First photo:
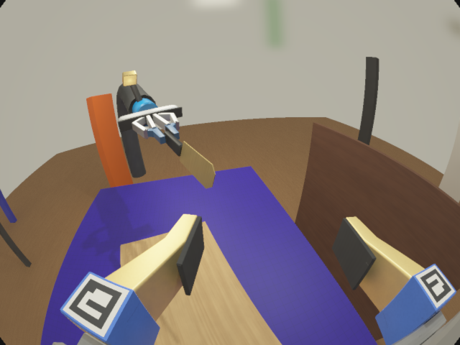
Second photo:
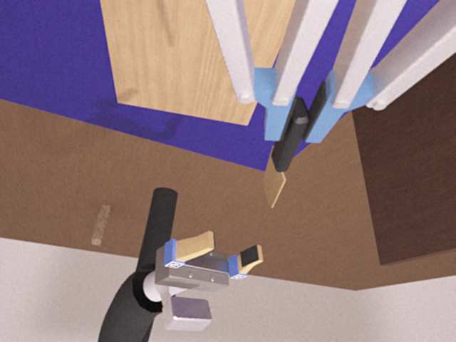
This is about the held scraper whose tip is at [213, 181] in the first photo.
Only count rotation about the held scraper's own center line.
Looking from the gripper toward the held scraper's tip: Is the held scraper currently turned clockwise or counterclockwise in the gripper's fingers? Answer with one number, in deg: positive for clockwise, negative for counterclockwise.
-17
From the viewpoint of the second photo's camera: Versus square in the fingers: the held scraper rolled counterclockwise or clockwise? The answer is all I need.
Counterclockwise
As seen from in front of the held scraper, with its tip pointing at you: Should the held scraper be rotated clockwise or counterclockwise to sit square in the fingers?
Counterclockwise
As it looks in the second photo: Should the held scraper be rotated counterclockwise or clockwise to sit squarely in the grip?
Clockwise
